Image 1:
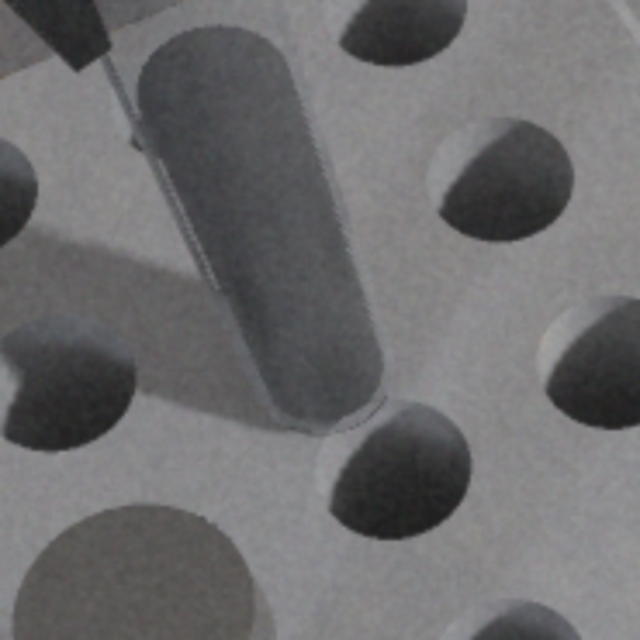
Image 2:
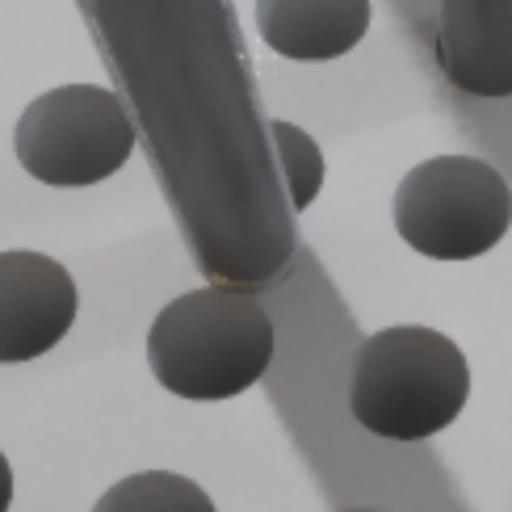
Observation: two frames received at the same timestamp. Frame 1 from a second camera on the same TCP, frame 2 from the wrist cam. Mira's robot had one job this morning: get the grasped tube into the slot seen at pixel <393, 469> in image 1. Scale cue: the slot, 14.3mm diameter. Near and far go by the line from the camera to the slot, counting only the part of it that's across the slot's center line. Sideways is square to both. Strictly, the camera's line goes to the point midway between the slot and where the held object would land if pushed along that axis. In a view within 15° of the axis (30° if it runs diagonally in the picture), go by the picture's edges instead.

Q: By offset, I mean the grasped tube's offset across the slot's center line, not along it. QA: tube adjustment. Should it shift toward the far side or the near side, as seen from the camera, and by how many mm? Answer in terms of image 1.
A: Near side, 11 mm
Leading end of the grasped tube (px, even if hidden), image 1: [326, 376]
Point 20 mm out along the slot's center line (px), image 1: [360, 371]
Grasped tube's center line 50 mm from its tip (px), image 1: [203, 61]
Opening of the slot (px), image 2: [263, 171]
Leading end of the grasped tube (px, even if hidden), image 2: [248, 247]
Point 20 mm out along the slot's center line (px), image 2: [232, 78]
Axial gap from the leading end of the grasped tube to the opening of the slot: 1 mm
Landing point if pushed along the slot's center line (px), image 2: [250, 252]
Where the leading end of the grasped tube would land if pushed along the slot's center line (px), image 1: [328, 383]
